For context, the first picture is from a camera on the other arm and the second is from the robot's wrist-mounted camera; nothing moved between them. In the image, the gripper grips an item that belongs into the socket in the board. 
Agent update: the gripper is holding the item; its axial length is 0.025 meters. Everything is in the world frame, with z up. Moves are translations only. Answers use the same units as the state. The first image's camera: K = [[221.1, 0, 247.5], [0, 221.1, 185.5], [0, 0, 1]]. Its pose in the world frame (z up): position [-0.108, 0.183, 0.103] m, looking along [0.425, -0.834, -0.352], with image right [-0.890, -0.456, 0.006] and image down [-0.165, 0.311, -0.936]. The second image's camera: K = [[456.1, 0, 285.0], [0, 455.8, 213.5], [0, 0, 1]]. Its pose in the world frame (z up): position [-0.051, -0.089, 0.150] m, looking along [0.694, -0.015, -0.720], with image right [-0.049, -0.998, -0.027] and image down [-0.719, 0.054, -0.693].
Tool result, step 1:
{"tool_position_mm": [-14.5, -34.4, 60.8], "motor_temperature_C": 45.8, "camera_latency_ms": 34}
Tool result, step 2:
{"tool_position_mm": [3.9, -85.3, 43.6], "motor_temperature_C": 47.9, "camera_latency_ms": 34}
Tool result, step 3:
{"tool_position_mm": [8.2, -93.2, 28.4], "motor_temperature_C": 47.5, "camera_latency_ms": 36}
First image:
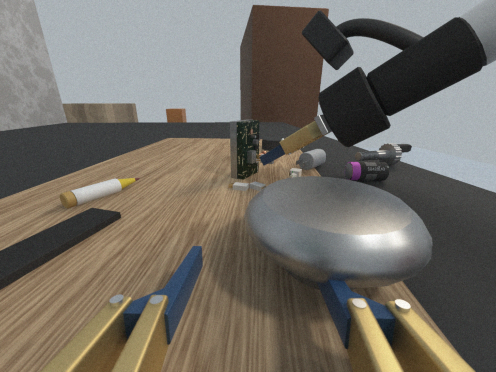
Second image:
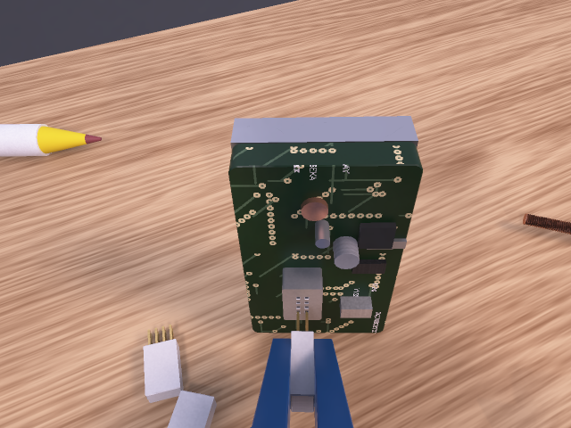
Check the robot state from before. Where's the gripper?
[8.2, -93.2, 28.4]

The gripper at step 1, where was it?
[-14.5, -34.4, 60.8]
